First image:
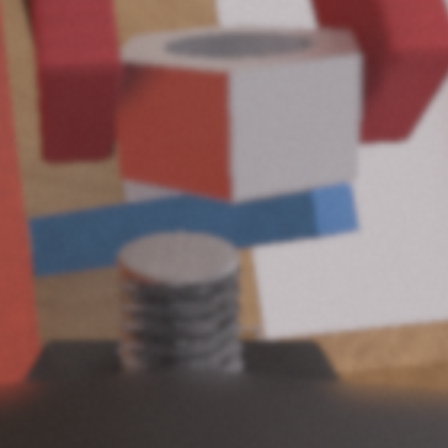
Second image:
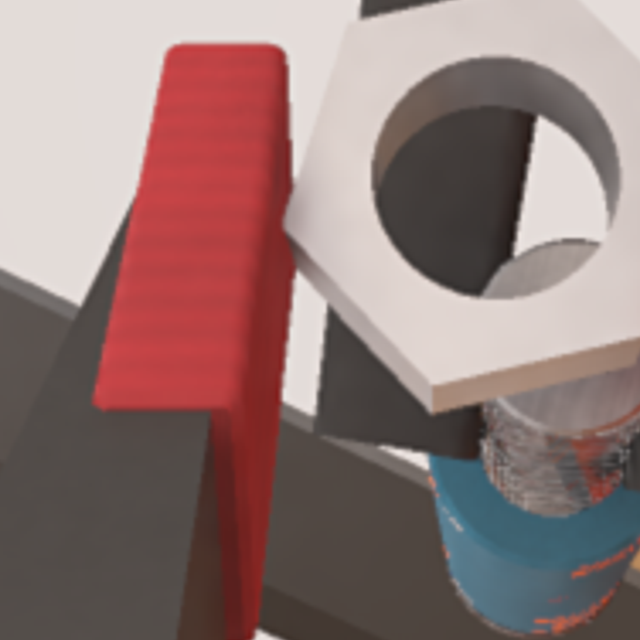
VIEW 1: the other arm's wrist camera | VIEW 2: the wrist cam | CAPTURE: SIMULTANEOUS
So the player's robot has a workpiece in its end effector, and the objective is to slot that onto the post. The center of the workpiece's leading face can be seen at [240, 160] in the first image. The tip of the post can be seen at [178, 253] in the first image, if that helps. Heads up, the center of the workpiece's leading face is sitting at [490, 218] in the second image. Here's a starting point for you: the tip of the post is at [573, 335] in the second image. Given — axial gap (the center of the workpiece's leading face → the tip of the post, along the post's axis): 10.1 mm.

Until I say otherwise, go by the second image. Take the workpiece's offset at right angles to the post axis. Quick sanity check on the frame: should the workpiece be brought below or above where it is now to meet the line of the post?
Below
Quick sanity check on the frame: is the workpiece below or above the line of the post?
Above
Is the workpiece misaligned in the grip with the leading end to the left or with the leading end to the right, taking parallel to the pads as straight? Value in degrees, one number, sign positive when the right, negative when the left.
-2
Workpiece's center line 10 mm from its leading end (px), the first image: [238, 46]
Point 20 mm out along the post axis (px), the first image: [175, 41]
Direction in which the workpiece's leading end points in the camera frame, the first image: [0.04, 0.96, 0.27]
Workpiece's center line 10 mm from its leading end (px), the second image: [495, 177]
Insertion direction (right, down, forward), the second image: [0.00, 0.26, 0.96]
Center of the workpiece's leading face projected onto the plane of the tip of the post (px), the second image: [490, 254]
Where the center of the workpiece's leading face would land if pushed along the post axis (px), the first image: [240, 269]
